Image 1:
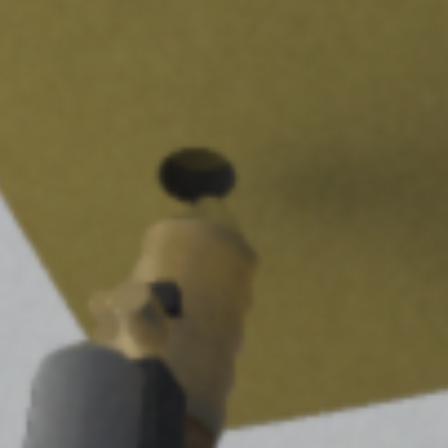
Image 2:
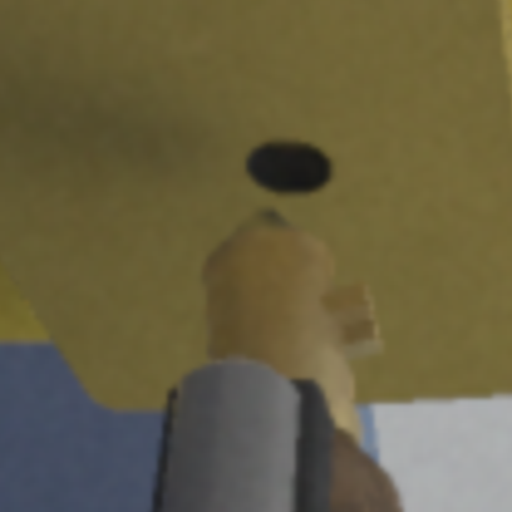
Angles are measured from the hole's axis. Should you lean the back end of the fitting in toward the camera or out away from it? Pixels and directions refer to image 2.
away

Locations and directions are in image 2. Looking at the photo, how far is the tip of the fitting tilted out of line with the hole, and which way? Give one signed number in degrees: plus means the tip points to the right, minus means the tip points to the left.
-9°

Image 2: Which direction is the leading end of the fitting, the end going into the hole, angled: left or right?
left

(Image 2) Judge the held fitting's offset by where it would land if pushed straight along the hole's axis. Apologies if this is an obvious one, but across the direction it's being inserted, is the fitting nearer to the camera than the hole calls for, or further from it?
further

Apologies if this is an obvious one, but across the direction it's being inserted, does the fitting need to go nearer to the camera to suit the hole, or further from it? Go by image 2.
nearer

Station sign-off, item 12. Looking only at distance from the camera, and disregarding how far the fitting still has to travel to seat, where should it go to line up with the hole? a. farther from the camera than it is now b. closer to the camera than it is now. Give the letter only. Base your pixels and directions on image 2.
b

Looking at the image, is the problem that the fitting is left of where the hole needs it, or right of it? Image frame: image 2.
It's left of it.
